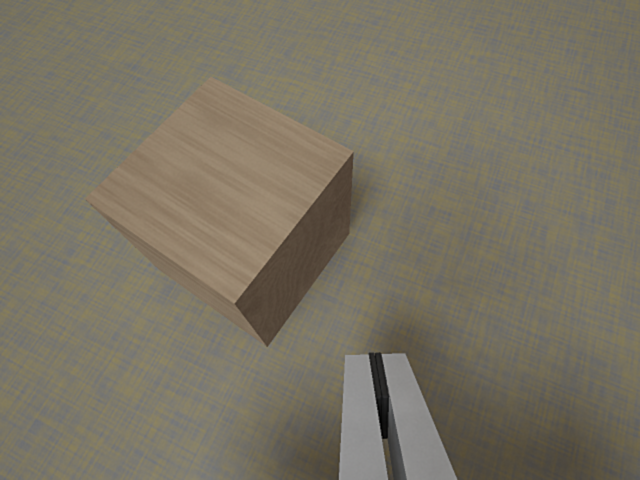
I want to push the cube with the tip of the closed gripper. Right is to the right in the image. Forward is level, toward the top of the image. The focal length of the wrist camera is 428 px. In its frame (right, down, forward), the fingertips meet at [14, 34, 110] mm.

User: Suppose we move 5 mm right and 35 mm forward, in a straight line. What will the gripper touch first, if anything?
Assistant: Nothing

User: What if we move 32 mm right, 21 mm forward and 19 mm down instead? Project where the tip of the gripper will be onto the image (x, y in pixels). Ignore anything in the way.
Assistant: [468, 311]

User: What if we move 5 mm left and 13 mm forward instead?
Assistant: [351, 323]

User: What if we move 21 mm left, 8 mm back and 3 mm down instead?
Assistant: [294, 407]

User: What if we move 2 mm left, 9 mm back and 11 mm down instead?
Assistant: [364, 411]

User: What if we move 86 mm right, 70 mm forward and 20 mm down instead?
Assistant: [597, 179]

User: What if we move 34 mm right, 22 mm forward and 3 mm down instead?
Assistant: [490, 293]
